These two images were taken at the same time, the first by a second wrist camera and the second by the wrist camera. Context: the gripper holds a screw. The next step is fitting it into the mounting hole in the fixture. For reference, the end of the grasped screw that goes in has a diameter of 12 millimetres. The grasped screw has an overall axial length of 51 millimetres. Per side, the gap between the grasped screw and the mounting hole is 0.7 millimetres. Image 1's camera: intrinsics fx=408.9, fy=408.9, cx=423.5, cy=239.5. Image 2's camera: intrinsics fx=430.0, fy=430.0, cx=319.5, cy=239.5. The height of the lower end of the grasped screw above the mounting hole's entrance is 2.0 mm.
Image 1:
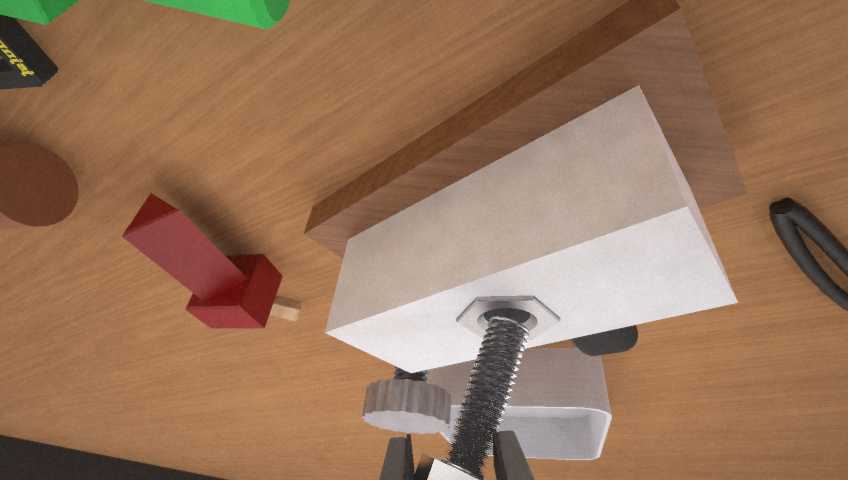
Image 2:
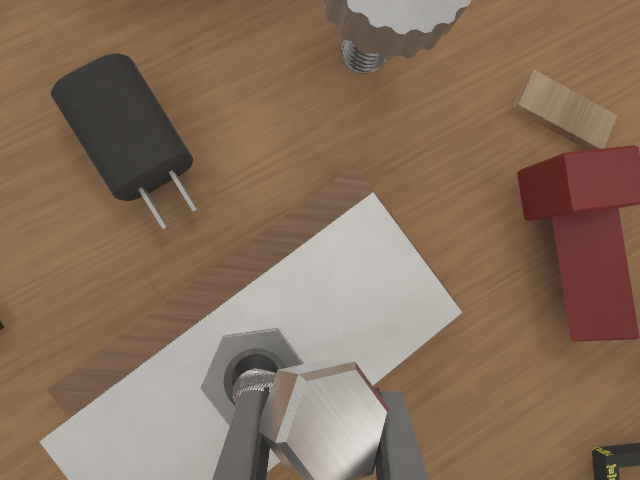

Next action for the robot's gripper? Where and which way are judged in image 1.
Swing the screw's tail end 19.1° right and 6.9° to the near side, pivoting on its tip. Move the screw 0.7 mm left and 2.4 mm to the far side. Then guide it straight in.
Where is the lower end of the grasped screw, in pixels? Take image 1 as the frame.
(509, 324)
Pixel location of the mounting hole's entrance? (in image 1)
(506, 322)
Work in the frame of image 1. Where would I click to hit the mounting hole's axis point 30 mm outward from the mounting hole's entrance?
(510, 432)
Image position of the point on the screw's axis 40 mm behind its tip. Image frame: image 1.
(461, 474)
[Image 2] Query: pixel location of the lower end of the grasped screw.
(253, 391)
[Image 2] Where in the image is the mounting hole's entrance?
(255, 380)
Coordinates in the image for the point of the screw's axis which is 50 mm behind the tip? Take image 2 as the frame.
(337, 425)
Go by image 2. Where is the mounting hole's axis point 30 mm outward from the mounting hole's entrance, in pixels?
(250, 418)
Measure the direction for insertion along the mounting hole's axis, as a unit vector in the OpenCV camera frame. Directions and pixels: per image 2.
[-0.11, 0.06, 0.99]
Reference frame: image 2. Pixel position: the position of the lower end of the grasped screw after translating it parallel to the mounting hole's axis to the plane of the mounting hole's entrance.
(253, 389)
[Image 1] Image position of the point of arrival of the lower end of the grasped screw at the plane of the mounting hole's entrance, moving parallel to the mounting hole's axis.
(509, 318)
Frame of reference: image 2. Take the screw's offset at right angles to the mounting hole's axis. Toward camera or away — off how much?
2.5 mm away from the camera.
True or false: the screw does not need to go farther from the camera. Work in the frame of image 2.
True
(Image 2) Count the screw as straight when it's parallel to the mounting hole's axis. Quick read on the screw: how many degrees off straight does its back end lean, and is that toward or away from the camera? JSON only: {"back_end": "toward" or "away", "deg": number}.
{"back_end": "toward", "deg": 11.3}
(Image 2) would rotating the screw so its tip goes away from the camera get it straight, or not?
no
